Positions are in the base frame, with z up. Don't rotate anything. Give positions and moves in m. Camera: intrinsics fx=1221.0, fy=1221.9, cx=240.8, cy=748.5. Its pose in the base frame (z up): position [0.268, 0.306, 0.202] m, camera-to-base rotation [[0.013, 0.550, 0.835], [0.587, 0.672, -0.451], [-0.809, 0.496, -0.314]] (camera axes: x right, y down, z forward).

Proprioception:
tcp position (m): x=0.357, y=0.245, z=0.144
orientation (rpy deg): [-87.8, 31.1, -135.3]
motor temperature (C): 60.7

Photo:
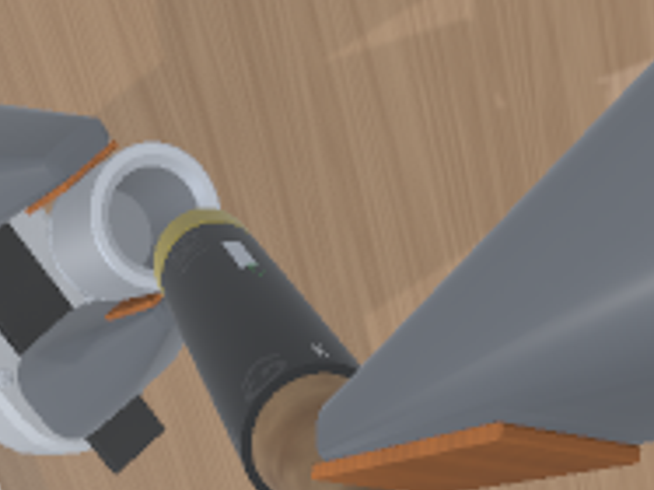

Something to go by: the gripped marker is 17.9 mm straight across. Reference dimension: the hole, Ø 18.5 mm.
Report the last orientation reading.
[-87.8, 31.1, -135.3]
